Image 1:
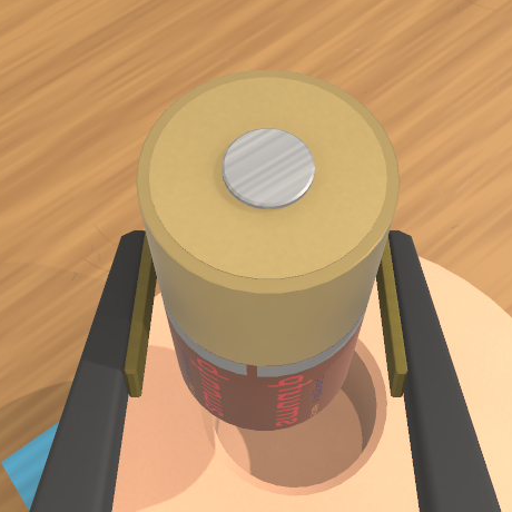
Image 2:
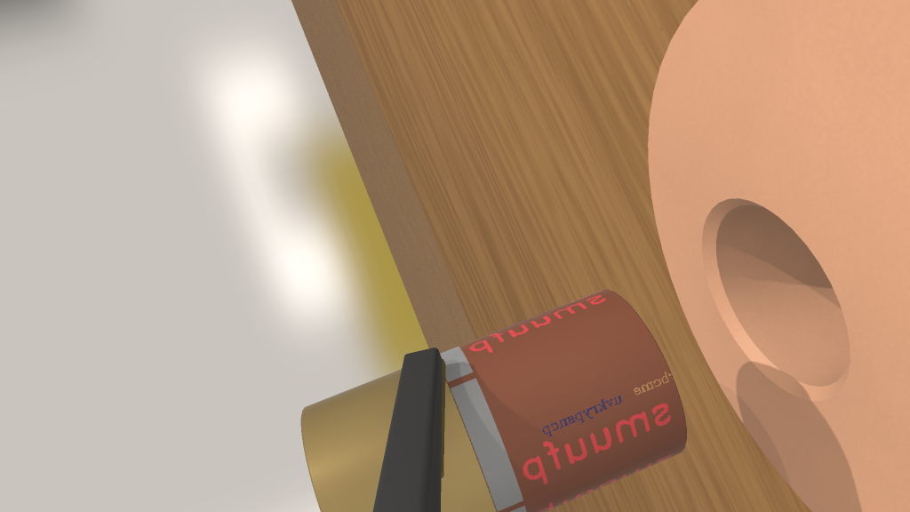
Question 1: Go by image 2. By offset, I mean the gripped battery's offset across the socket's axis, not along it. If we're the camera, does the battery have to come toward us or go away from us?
toward us

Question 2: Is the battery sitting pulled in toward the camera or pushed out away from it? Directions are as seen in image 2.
Pushed out away from the camera, 6.3 mm.

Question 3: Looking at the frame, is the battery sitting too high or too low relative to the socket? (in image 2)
Too low

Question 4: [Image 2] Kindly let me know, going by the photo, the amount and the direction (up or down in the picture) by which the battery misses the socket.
Down, 2.9 mm
